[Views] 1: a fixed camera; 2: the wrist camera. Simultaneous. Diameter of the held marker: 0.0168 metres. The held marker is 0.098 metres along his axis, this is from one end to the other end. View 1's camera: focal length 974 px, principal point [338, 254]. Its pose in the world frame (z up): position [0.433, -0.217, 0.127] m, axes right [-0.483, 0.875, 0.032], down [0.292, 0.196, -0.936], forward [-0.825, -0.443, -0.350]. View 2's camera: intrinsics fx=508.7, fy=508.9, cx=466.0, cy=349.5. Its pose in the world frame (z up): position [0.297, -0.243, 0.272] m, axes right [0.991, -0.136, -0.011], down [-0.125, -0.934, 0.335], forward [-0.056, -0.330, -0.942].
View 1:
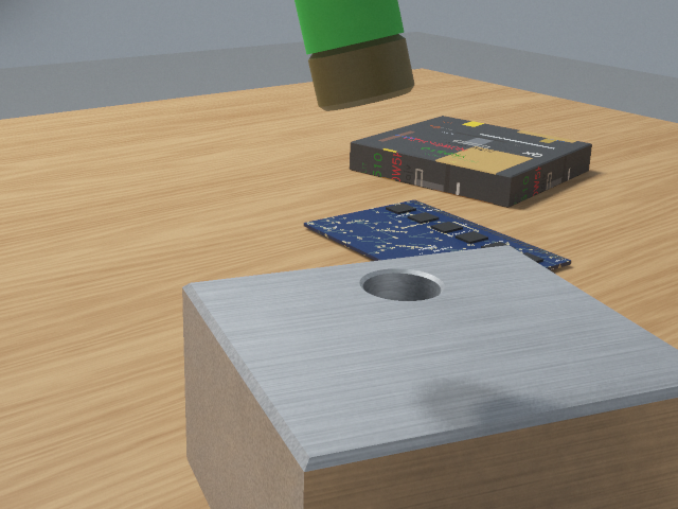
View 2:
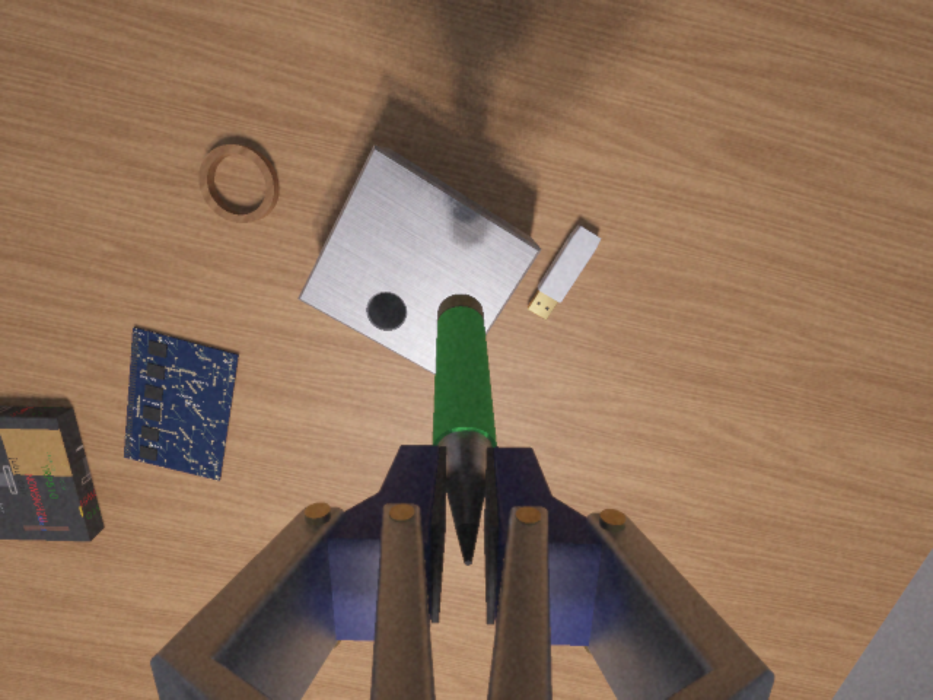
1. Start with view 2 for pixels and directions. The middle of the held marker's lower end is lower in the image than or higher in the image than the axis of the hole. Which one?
Higher
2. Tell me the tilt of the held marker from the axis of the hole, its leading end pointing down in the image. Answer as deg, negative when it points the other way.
-16
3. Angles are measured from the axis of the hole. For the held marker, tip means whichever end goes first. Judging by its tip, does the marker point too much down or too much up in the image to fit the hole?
up
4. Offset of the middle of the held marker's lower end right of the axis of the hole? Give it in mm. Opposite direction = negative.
35
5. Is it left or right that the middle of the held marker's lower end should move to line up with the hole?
Left
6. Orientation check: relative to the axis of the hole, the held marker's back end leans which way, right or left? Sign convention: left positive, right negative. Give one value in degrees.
-2
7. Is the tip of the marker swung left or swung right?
It's swung left.
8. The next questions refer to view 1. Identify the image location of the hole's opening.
[402, 284]
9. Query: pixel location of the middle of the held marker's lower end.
[367, 101]
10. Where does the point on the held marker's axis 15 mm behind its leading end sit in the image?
[348, 12]
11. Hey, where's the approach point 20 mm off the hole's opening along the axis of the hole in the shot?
[407, 198]
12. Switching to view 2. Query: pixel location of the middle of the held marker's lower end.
[460, 312]
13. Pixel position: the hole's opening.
[386, 311]
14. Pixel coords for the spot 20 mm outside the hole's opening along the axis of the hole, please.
[379, 323]
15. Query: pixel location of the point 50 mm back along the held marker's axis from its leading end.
[463, 405]
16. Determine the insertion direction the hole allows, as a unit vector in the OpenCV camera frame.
[0.01, -0.33, 0.94]
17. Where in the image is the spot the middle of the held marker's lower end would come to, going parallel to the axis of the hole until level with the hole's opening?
[462, 284]
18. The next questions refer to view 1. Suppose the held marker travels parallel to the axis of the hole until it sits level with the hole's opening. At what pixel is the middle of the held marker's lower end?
[356, 355]
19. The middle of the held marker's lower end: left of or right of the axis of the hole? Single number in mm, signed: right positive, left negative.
-8
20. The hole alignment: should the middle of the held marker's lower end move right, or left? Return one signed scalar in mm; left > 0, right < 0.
-8
